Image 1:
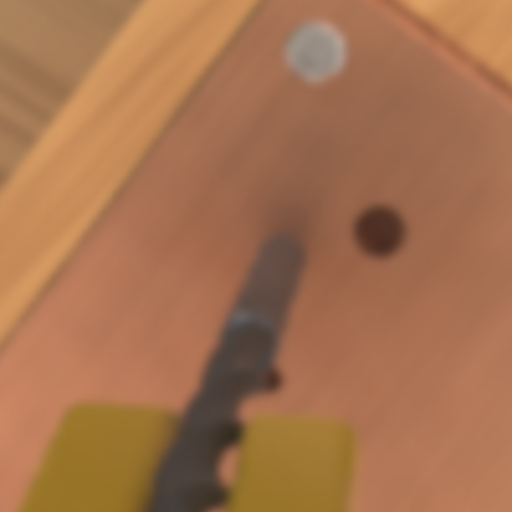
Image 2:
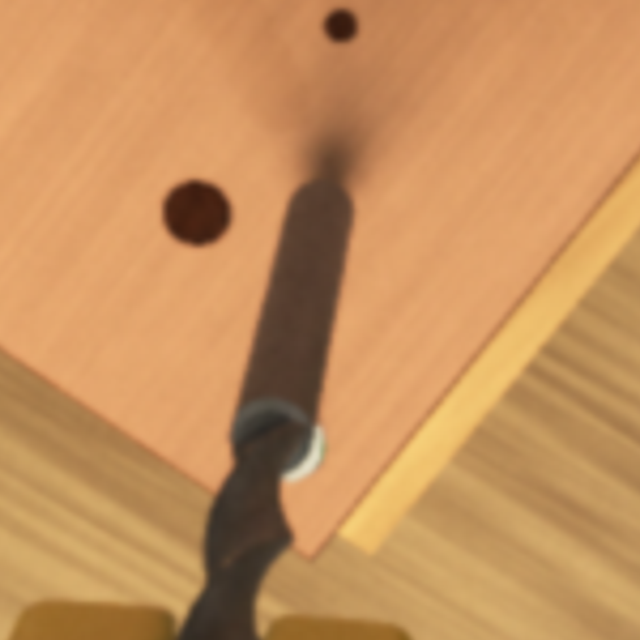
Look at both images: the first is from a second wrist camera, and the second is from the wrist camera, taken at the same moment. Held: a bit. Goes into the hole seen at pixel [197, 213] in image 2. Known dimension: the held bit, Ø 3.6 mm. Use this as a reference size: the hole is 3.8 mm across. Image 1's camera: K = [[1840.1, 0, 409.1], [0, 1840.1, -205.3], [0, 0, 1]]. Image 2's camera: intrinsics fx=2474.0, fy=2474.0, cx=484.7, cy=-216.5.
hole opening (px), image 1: [379, 232]
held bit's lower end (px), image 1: [281, 257]
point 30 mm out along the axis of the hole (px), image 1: [368, 330]
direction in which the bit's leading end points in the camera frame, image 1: [0.01, 0.06, 1.00]
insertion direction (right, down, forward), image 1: [0.01, 0.06, 1.00]
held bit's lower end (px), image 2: [321, 209]
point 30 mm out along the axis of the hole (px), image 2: [100, 494]
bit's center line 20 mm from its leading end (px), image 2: [283, 384]
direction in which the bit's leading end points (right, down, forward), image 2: [0.02, -0.22, 0.98]
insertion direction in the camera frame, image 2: [0.02, -0.22, 0.98]
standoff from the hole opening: 2.6 mm
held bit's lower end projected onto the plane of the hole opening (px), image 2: [325, 190]
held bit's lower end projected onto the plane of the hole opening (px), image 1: [284, 250]
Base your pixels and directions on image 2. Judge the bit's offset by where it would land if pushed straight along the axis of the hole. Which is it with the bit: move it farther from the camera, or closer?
Move it farther from the camera, 3.2 mm.
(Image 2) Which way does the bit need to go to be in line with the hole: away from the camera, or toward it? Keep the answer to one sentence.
It needs to go away from the camera.
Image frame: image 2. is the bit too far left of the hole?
no
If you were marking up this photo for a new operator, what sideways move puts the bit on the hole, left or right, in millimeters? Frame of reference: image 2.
Left, 6.2 mm
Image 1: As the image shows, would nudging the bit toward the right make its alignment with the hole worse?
No
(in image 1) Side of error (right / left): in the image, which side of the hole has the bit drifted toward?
Left
